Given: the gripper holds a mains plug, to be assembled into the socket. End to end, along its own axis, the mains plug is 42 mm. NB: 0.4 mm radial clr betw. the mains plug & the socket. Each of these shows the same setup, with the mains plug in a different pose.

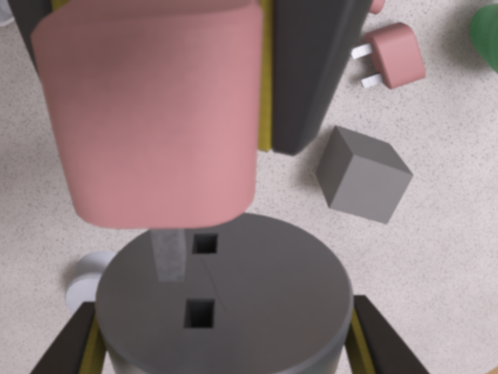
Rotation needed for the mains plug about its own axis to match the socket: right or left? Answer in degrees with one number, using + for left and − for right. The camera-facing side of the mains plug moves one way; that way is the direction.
0
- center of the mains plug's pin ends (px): (179, 226)
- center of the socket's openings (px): (202, 274)

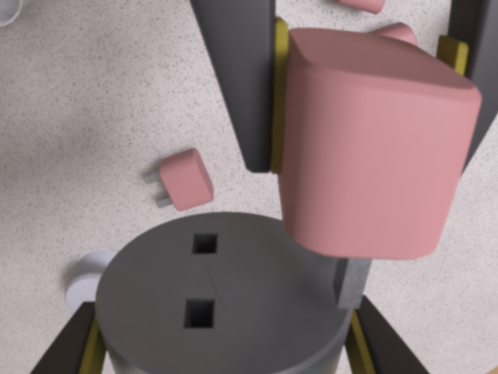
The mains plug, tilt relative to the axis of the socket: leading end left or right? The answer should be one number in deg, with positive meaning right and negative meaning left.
-1
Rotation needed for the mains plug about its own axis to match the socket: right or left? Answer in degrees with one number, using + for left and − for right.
-1
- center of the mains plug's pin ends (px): (336, 260)
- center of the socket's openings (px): (202, 274)

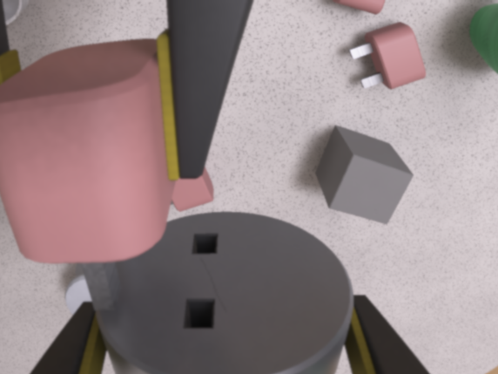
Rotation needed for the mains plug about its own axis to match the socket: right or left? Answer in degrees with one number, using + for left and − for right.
0
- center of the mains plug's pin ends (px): (119, 263)
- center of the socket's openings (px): (202, 274)

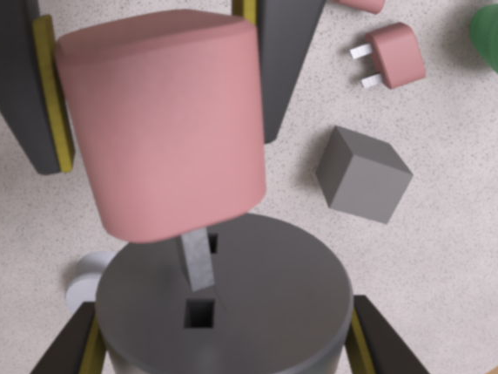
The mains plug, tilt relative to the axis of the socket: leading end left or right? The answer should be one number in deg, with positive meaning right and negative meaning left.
+5
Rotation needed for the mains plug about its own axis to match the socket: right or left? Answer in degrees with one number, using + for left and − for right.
+23
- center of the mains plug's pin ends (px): (179, 246)
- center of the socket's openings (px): (202, 274)

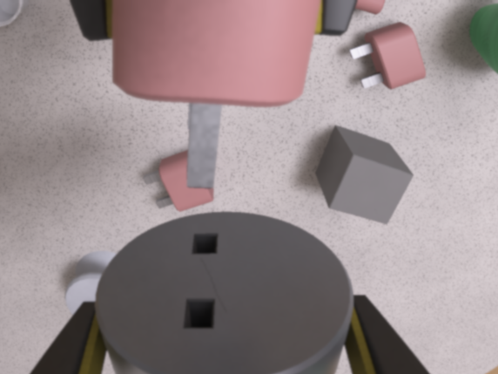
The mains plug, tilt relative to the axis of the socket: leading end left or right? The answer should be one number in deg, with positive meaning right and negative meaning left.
-6
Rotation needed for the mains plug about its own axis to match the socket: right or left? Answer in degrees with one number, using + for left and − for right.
+5
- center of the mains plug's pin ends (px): (198, 149)
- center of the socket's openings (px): (202, 274)

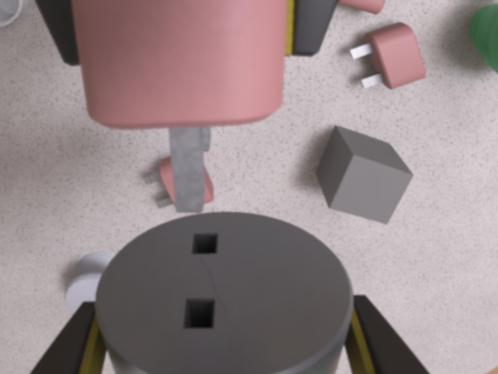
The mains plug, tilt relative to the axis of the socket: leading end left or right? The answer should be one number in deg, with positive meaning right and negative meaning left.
0
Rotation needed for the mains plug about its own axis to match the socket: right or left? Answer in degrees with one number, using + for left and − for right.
0
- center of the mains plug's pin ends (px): (196, 171)
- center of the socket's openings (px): (202, 274)

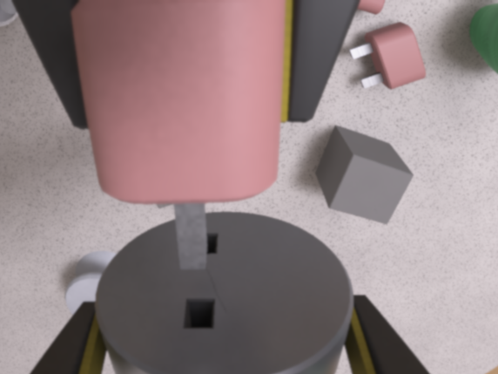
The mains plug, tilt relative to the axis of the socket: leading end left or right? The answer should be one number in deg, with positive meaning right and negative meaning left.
0
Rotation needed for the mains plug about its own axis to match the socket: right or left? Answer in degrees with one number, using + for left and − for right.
0
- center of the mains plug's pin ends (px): (198, 222)
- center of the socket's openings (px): (202, 274)

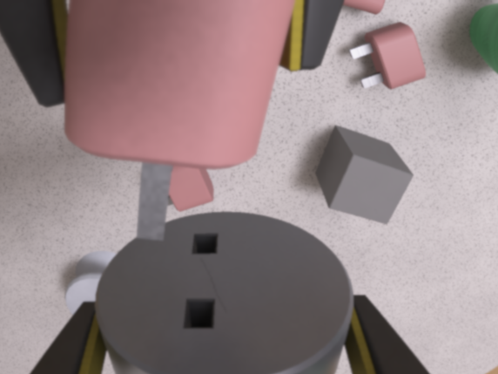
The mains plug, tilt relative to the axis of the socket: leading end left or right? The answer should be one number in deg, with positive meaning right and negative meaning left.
-11
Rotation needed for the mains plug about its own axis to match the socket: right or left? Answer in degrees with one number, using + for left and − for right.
+3
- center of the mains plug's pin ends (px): (157, 193)
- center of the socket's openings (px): (202, 274)
